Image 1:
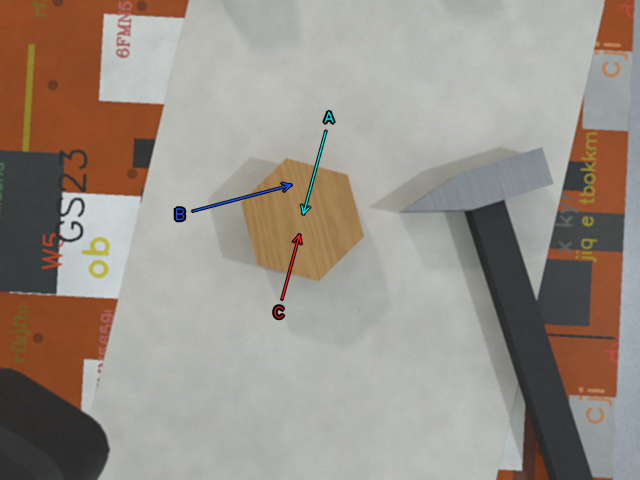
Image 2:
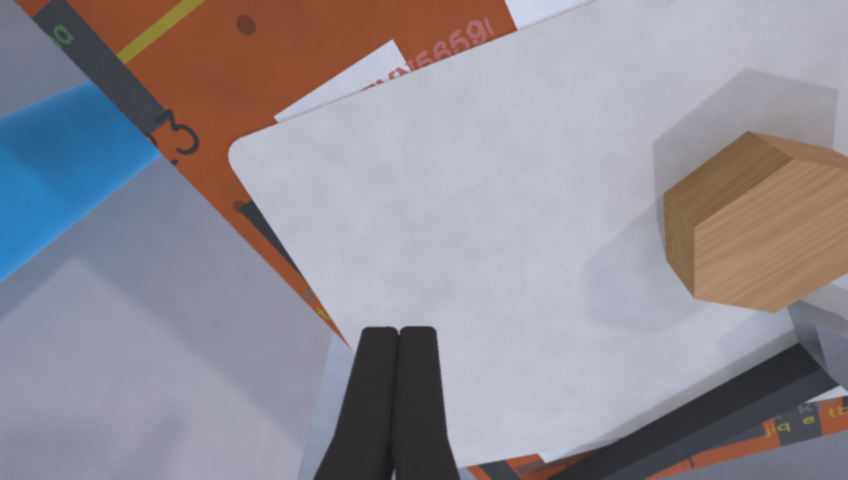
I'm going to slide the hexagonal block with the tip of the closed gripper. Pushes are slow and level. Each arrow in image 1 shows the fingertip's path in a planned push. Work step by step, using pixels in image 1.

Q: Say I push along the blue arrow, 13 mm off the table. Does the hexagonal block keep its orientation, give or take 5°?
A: Center of mass: [303, 220]
Path: [192, 211] to [290, 185]
Looking along the push, its line passes 26 mm left of the center of mass.
Pushing on the left turns it clockwise.
Answer: No
